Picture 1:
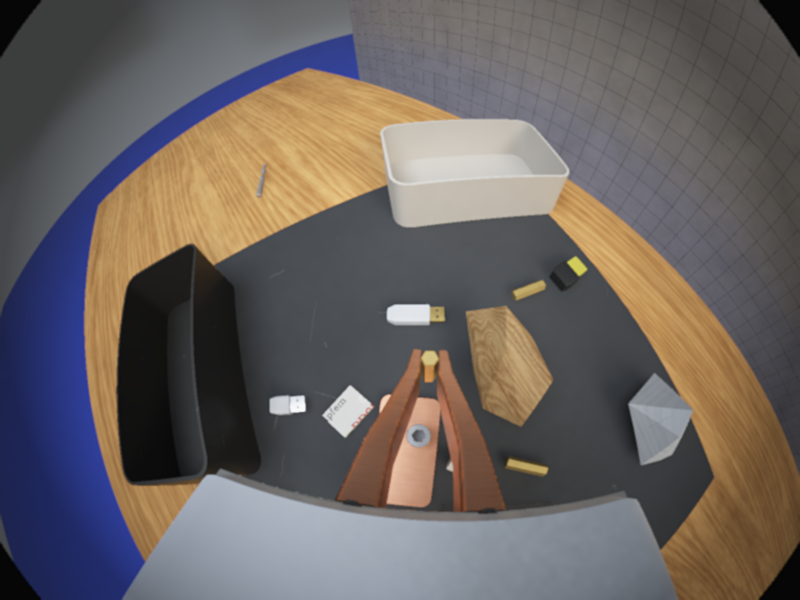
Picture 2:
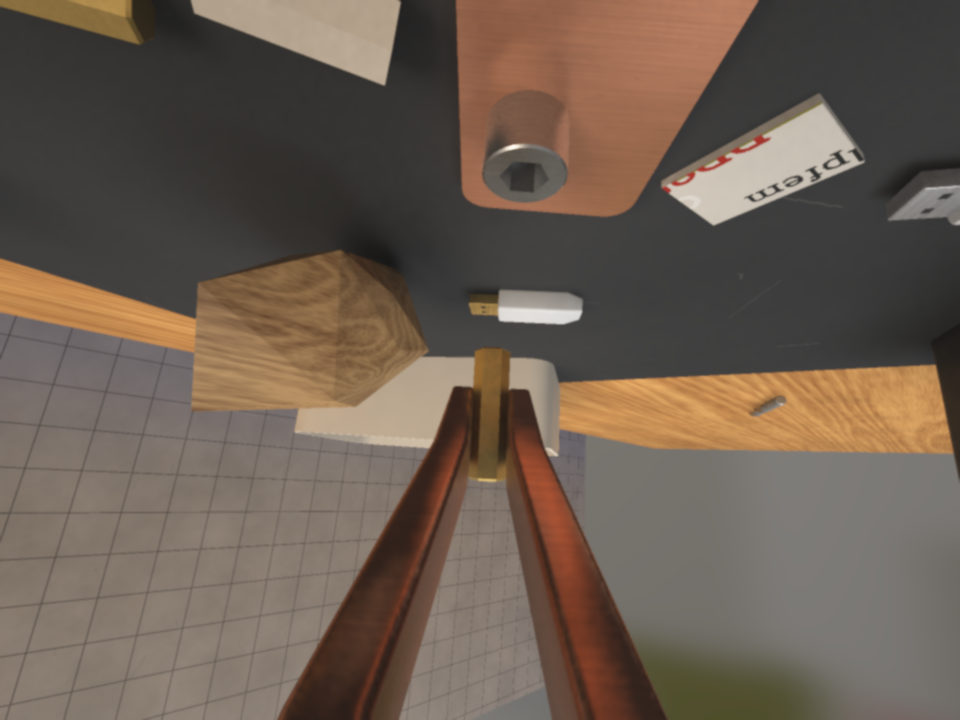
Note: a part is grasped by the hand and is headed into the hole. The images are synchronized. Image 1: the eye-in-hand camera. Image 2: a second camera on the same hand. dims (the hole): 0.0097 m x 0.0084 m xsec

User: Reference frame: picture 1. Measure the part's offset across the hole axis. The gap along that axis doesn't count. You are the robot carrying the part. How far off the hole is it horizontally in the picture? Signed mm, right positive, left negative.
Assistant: +7 mm

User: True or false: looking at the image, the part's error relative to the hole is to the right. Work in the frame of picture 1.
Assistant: True

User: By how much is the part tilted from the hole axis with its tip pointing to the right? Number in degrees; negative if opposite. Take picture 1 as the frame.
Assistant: 1

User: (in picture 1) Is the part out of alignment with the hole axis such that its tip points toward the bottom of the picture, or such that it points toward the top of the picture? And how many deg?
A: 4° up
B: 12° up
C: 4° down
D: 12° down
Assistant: C

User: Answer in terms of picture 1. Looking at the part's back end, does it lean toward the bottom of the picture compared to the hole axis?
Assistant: no

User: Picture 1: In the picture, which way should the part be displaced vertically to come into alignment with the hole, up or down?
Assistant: Down

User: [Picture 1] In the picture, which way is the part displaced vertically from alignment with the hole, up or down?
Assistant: Up
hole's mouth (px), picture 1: (418, 435)
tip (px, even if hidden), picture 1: (429, 375)
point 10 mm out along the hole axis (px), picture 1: (418, 435)
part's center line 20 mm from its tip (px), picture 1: (429, 365)
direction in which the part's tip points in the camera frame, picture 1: [0.08, 0.52, 0.85]
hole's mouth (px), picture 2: (524, 177)
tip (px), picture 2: (492, 349)
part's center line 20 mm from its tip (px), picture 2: (489, 426)
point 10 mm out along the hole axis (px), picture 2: (521, 223)
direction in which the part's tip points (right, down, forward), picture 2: [0.05, -0.98, 0.20]
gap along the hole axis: 24 mm
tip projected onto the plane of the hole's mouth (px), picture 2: (498, 266)
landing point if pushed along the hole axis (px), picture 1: (427, 383)
